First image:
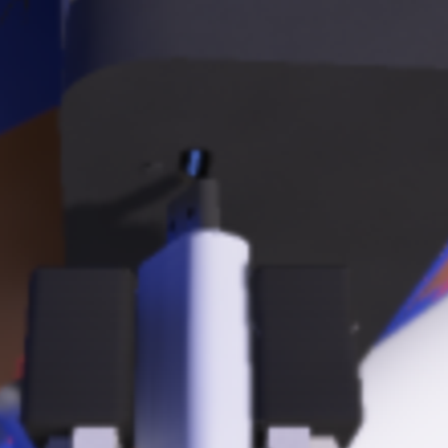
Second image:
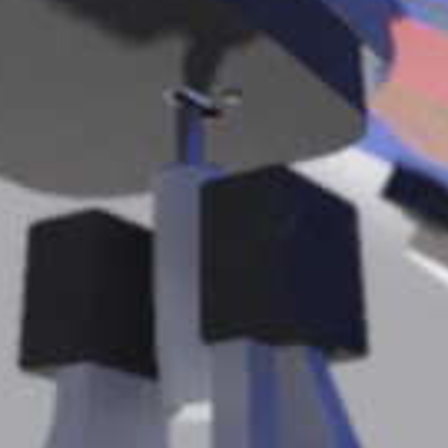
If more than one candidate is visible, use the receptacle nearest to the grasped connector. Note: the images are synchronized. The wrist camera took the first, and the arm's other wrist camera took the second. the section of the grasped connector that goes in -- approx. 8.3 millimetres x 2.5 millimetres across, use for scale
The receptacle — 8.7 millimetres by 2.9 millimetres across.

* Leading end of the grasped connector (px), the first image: [192, 193]
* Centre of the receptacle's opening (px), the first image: [194, 167]
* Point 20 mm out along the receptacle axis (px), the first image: [194, 359]
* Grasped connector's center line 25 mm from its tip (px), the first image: [191, 437]
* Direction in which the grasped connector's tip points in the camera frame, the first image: [0.00, -0.82, 0.57]
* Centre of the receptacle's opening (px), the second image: [196, 104]
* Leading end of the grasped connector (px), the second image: [189, 116]
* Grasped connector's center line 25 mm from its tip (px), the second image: [199, 368]
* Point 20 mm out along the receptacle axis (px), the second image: [199, 294]
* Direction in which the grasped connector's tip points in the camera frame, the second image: [-0.04, -0.88, 0.47]
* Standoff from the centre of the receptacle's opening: 2 mm
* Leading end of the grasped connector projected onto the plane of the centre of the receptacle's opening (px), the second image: [189, 98]
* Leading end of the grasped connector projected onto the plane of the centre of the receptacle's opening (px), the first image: [192, 175]
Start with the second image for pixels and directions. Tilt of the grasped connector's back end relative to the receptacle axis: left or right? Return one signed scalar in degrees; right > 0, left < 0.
1.4
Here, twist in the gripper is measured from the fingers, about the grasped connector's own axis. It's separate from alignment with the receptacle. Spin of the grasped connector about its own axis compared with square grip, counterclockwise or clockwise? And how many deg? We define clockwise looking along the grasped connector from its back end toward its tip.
Clockwise, 30.5°
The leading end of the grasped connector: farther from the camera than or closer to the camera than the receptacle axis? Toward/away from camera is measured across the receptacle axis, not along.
Closer
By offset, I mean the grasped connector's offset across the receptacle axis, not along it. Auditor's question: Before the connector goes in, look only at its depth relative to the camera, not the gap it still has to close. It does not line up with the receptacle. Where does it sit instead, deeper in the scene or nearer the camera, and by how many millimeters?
Nearer the camera, 2 mm
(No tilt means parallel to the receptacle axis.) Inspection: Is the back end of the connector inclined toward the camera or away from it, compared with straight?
The back end is inclined 2.0° away from the camera.
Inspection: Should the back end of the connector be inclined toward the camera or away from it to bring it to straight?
The back end should be inclined 2.0° toward the camera.
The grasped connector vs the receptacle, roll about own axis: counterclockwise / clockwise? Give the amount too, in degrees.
Clockwise, 26.0°
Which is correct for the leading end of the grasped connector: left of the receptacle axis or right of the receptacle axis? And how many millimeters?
Left, 1 mm
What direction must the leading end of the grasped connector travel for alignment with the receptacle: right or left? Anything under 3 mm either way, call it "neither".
neither
